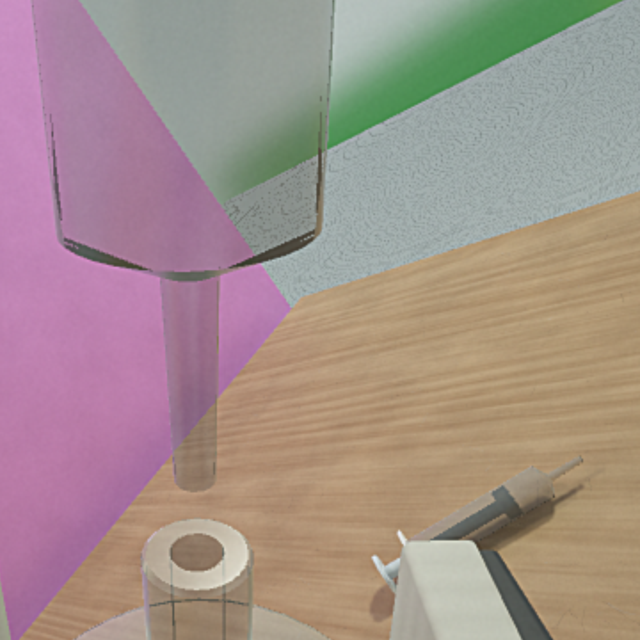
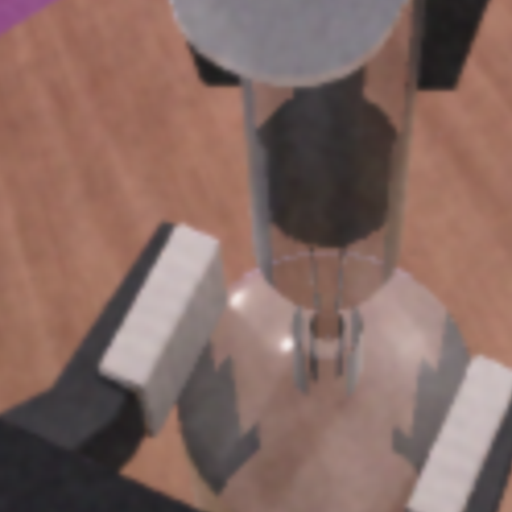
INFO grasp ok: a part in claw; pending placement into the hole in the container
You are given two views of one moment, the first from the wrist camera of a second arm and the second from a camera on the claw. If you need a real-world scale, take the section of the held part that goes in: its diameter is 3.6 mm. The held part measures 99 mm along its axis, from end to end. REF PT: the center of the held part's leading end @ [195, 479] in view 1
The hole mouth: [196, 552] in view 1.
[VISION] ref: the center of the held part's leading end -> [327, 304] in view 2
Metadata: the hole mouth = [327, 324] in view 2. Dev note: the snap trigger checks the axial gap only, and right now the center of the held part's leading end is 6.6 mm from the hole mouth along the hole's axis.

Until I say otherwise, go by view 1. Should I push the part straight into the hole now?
Yes. It's lined up and straight, so push it straight in.
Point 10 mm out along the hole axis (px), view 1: [193, 437]
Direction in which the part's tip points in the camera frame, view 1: [0.04, 0.89, 0.45]
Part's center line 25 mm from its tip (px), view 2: [328, 215]
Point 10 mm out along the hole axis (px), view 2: [327, 293]
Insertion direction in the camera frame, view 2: [-0.04, 0.49, 0.87]
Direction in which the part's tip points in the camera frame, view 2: [-0.04, 0.49, 0.87]
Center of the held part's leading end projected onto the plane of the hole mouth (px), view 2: [327, 324]
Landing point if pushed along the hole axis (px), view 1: [196, 552]
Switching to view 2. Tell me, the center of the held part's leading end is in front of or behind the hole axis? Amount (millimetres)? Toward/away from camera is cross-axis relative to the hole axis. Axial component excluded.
0.0 mm
